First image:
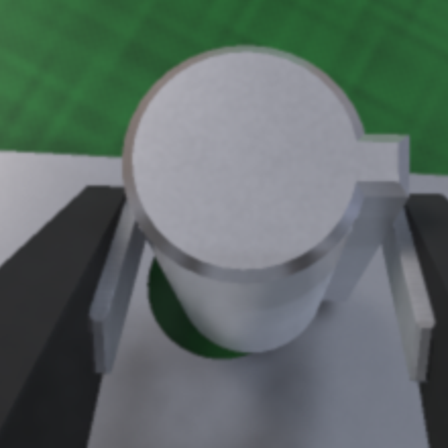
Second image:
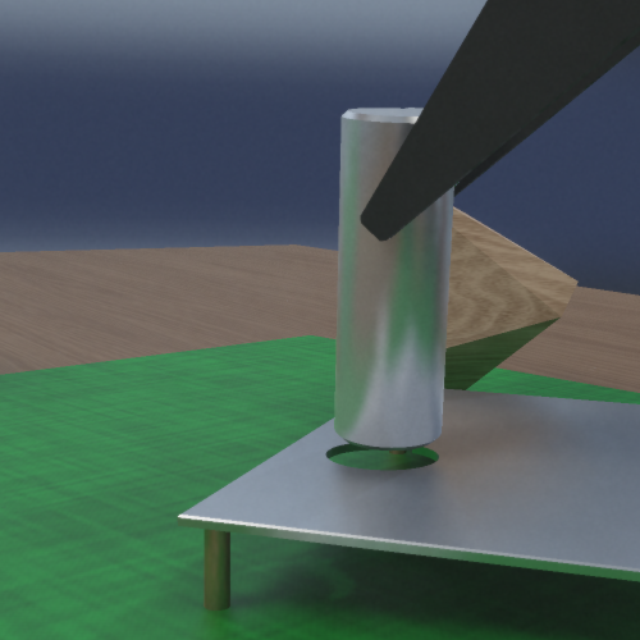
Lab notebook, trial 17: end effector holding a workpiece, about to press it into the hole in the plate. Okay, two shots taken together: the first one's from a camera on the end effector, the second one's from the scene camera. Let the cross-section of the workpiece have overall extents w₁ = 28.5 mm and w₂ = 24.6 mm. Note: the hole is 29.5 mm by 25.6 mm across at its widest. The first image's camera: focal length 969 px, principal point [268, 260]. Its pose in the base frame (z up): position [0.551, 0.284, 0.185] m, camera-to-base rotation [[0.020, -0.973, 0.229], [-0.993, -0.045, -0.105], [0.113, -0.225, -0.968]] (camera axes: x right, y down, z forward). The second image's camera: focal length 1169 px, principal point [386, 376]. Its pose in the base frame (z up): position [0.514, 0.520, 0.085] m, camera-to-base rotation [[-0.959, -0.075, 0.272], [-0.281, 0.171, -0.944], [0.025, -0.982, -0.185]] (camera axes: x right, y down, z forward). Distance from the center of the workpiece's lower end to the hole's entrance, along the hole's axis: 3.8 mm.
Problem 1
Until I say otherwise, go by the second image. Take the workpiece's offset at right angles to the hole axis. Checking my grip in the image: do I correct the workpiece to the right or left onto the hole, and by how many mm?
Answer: Left, 1 mm
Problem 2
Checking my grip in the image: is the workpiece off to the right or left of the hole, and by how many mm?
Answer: Right, 1 mm
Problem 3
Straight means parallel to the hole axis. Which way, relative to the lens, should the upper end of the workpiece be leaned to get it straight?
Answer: Away from the lens
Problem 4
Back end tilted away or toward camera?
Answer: toward
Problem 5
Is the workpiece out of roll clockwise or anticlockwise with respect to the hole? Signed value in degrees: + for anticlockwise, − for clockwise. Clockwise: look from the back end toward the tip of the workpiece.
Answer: 0
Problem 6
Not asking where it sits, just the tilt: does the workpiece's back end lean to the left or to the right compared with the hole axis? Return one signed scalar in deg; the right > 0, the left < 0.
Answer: +1
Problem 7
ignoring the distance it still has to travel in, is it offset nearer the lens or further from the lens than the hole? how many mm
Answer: further from the lens, 5 mm
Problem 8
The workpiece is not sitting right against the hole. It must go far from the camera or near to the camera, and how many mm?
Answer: Near to the camera, by 5 mm.
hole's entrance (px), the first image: [221, 286]
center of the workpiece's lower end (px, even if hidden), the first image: [251, 281]
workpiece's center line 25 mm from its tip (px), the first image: [249, 252]
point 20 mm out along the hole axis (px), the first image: [229, 260]
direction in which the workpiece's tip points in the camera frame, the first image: [-0.01, 0.19, 0.98]
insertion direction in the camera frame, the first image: [-0.11, 0.23, 0.97]
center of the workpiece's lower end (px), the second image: [387, 433]
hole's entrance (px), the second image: [382, 455]
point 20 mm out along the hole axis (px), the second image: [384, 367]
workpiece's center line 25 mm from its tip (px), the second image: [391, 327]
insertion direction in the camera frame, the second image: [-0.02, 0.98, 0.19]
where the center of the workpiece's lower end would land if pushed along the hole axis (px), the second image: [387, 450]
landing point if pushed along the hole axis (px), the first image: [249, 285]
